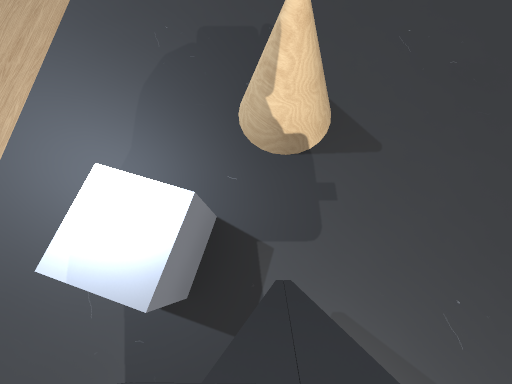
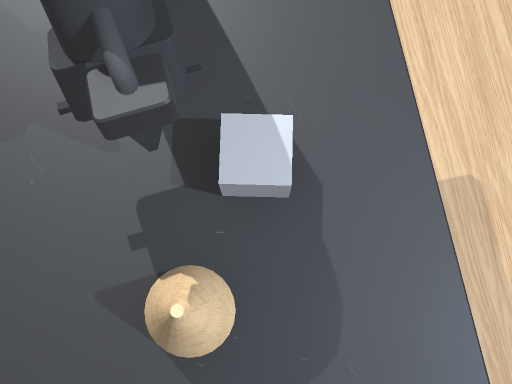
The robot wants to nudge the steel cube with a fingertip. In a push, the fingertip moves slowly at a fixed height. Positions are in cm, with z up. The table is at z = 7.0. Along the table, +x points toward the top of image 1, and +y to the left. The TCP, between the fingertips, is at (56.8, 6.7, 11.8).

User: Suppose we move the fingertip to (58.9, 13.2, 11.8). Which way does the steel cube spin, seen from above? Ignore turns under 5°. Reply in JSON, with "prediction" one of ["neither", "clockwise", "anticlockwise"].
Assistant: {"prediction": "neither"}

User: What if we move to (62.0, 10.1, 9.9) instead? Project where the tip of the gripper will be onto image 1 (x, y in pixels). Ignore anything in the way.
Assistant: (222, 194)
